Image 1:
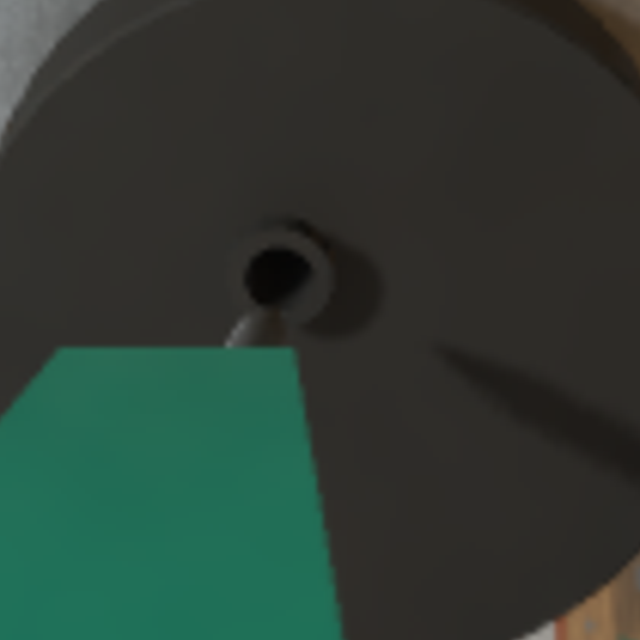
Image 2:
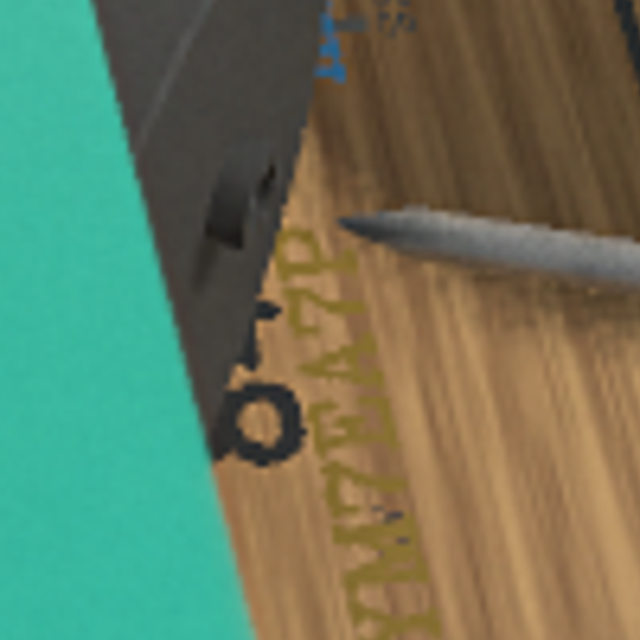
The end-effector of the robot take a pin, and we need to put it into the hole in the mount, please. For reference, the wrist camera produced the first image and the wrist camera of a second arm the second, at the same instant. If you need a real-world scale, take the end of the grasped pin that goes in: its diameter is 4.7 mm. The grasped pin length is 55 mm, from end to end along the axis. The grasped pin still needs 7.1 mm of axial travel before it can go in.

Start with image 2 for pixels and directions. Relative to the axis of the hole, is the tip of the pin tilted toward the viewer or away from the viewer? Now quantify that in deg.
away, 5°

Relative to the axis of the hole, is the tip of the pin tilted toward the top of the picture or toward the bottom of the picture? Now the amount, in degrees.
down, 9°

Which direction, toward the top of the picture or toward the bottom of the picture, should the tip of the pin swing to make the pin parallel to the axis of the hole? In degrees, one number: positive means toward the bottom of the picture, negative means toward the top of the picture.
-9

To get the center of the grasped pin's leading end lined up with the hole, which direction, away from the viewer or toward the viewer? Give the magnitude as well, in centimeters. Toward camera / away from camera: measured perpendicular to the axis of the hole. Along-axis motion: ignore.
away, 0.02 cm
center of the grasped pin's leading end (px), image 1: [275, 310]
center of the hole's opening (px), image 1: [279, 279]
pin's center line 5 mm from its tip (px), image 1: [265, 330]
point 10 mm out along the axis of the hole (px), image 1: [277, 324]
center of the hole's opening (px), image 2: [261, 198]
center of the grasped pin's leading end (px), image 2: [336, 221]
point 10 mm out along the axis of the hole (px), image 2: [367, 233]
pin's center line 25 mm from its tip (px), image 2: [615, 266]
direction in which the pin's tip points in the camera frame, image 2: [-0.95, -0.16, 0.28]
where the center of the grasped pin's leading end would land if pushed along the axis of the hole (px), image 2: [261, 197]
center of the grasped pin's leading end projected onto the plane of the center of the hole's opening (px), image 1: [277, 279]

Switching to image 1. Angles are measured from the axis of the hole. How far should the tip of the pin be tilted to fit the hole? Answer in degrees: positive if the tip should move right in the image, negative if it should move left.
-10°
